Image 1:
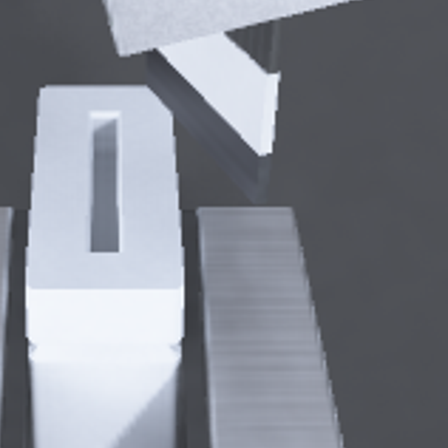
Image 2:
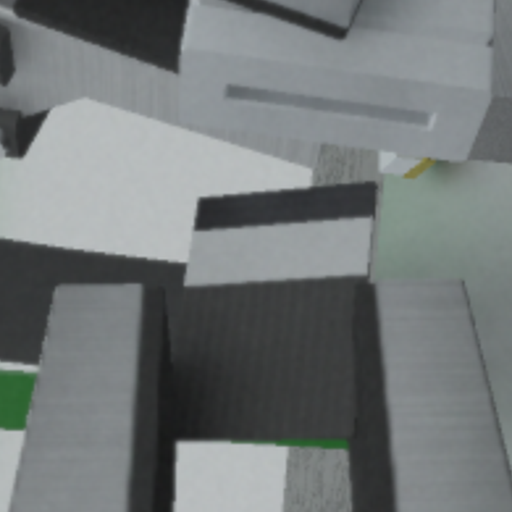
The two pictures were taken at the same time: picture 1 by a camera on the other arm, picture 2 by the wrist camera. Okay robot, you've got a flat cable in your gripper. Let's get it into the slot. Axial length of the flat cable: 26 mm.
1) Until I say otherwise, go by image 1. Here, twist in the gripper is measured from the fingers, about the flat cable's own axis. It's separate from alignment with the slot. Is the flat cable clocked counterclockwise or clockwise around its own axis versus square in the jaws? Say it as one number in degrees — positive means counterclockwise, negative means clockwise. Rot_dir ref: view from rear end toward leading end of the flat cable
+18
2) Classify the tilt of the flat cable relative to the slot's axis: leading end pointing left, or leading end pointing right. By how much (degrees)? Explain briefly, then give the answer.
Leading end at (202, 139)
10 mm back along its center line: (209, 14)
If it were straight, that would be at (209, 14)
The difference has a component of 0.3 px right
At about 14.64 px/mm, that's 0.3 / 14.64 = 0.0 mm
Its rear end leans asin(0.0 / 10) = 0° that way
Final answer: 0 degrees
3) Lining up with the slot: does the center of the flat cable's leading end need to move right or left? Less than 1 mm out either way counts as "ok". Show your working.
Leading end at (202, 139), slot at (104, 177)
Gap along the axis ≈ 5.1 mm
Pushed straight in, it lands at (199, 197)
Its miss has a component of 95.0 px right
Scale that way ≈ 13.09 px/mm
Offset = 95.0 / 13.09 = 7.3 mm
Final answer: left
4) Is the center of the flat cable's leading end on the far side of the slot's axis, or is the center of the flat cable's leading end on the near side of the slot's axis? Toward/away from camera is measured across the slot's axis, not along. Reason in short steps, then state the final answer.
Image 1: leading end at (202, 139), slot at (104, 177)
Image 2: leading end at (285, 191), slot at (329, 107)
Let g be the gap along the axis, d the offset away from image 1's camera, and s the offset to the right in image 1
s ≈ 7.3 mm
In image 1 it looks 2.7 mm out along the axis: 0.84 g + 0.55 d - 0.02 s = 2.7
In image 2 it looks -3.3 mm across the axis (right is positive): 0.99 d - 0.11 s = -3.3
Solving: g = 5.0 mm, d = -2.5 mm
Final answer: near side
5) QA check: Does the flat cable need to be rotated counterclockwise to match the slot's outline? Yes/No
No
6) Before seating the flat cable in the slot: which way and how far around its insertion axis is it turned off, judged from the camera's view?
counterclockwise 23°
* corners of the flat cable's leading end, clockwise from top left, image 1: (145, 84), (156, 82), (266, 202), (255, 205)
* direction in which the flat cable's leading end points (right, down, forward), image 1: [0.00, 0.77, 0.63]
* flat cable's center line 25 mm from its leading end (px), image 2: (256, 431)
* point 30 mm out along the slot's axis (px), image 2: (298, 402)
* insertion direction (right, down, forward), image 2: [0.11, -0.90, 0.42]
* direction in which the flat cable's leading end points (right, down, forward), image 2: [0.12, -0.90, 0.42]
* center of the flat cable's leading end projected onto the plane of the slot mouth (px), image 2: (291, 148)
